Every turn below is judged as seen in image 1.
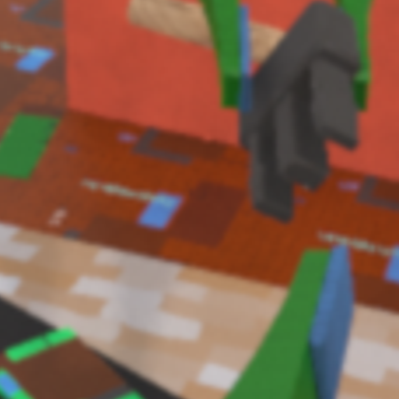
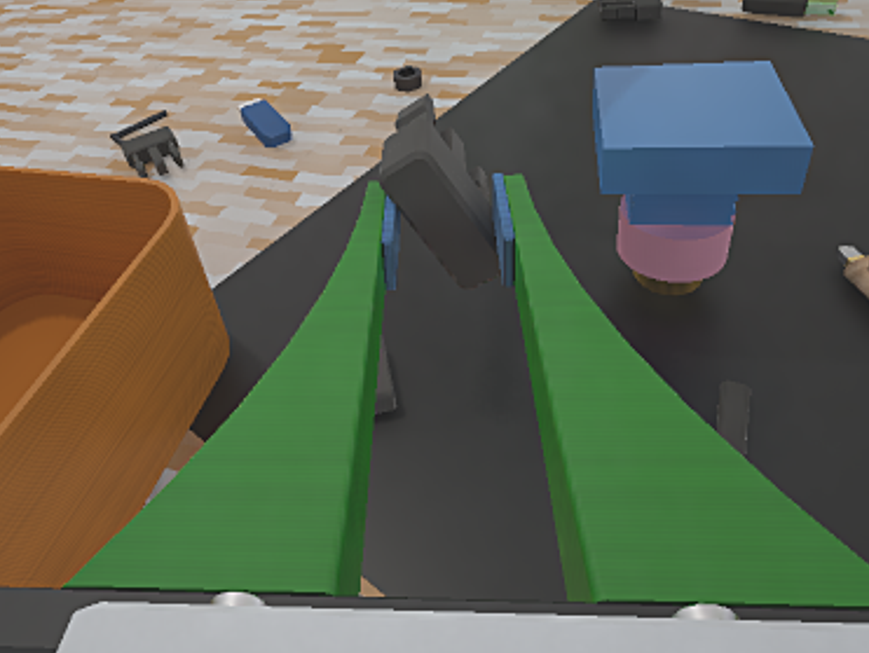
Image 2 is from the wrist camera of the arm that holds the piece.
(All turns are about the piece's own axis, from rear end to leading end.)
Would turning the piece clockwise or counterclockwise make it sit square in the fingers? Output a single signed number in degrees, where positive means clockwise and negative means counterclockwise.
-31
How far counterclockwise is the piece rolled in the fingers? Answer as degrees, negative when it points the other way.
-31
